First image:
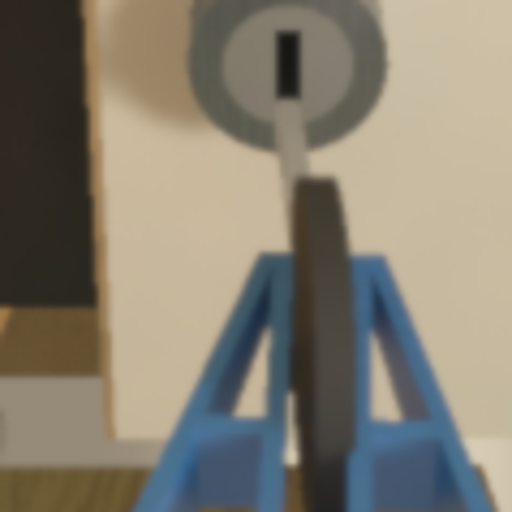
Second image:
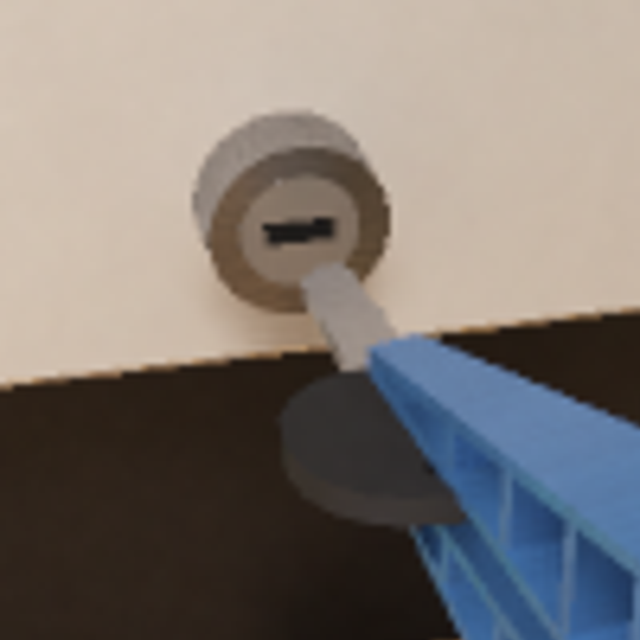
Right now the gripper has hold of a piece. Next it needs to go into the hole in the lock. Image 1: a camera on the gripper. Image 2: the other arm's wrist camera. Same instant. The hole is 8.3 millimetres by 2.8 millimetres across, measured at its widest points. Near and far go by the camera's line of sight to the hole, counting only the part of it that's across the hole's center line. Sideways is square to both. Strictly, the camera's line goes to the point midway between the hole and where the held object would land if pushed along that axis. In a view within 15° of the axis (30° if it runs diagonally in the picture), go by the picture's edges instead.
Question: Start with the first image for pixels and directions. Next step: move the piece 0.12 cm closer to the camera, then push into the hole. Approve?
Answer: No. Swing the piece's tail end 3° left, pivoting on its tip. Then make that move, and slide it straight in.
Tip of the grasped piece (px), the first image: (285, 120)
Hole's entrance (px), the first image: (288, 66)
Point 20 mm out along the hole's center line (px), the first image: (292, 162)
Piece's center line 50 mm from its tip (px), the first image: (332, 432)
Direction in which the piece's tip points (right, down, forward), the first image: [-0.09, -0.52, 0.85]
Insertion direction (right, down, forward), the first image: [-0.04, -0.52, 0.85]
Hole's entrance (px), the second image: (300, 231)
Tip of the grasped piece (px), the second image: (330, 272)
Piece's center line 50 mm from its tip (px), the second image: (452, 494)
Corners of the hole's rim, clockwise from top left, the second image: (263, 224), (336, 216), (336, 238), (264, 246)
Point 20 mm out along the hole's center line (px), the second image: (342, 316)
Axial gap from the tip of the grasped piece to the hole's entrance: 0.95 cm
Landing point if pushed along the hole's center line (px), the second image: (310, 233)
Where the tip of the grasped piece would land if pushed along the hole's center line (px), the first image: (284, 76)
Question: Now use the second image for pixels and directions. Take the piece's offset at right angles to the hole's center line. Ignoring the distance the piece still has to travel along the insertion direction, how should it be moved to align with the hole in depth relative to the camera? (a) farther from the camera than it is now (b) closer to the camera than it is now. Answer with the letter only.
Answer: b
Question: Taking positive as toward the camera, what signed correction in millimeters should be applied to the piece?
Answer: +0.8 mm
